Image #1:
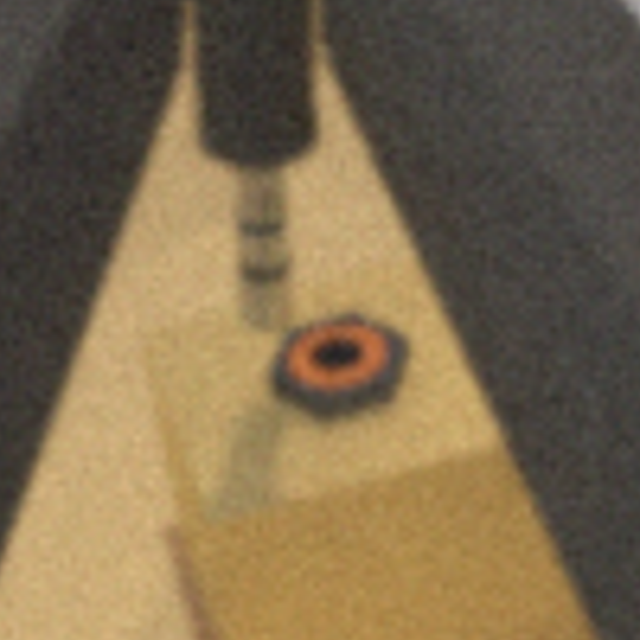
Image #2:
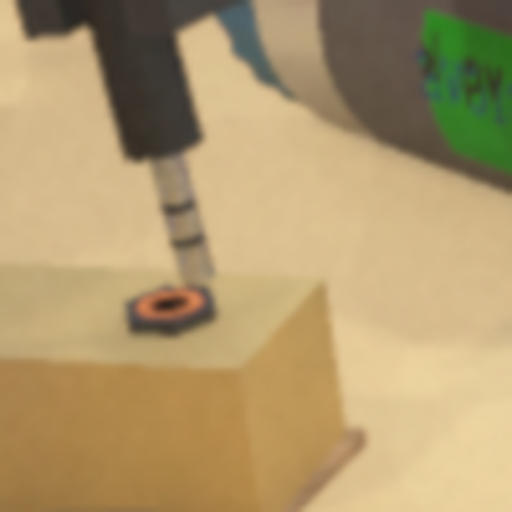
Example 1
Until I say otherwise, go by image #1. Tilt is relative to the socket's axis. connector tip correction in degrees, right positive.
7
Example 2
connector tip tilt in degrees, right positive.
-7
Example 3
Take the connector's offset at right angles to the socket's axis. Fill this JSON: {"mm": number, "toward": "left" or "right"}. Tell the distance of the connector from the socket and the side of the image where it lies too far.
{"mm": 4.3, "toward": "left"}
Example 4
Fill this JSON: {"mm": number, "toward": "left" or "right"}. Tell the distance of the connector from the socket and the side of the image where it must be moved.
{"mm": 4.3, "toward": "right"}
